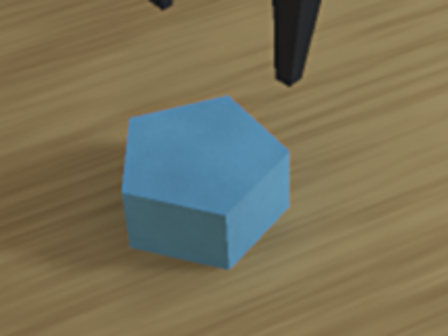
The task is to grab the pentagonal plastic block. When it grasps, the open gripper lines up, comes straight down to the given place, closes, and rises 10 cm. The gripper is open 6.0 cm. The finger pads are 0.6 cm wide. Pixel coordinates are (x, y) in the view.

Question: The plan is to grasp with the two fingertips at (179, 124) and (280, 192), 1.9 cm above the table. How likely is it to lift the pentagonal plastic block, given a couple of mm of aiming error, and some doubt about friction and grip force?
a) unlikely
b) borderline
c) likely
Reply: c
